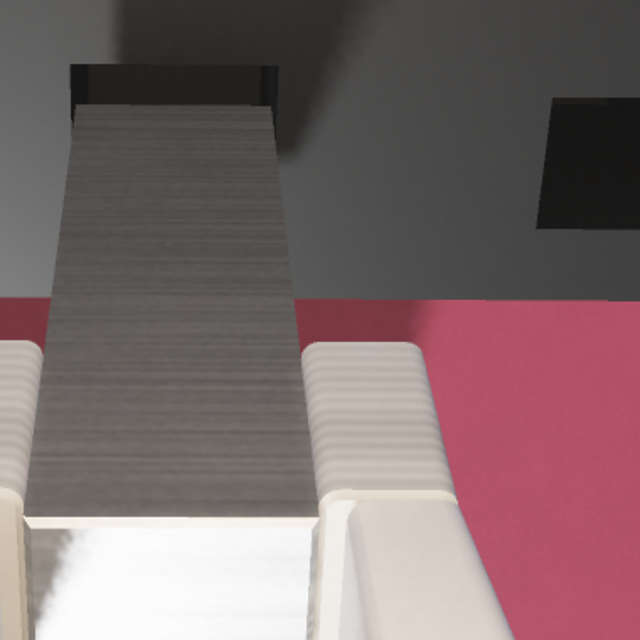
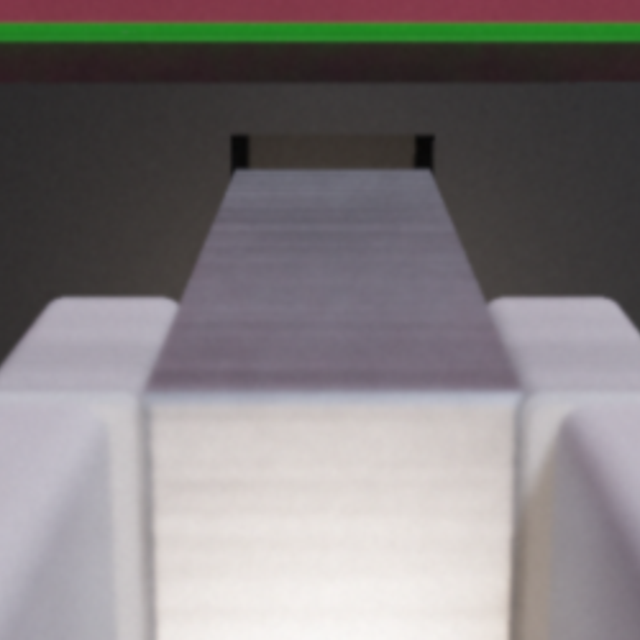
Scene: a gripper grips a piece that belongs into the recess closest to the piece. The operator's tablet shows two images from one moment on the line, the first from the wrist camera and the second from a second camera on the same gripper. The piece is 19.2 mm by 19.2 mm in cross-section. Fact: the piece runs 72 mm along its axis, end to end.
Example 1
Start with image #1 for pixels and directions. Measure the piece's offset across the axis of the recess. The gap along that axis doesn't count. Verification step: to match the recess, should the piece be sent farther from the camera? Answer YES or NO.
YES

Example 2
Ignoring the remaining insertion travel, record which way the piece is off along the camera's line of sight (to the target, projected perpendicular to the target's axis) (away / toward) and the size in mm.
Toward, 0.9 mm

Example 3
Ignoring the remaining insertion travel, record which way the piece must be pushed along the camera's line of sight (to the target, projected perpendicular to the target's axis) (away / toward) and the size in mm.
Away, 0.9 mm
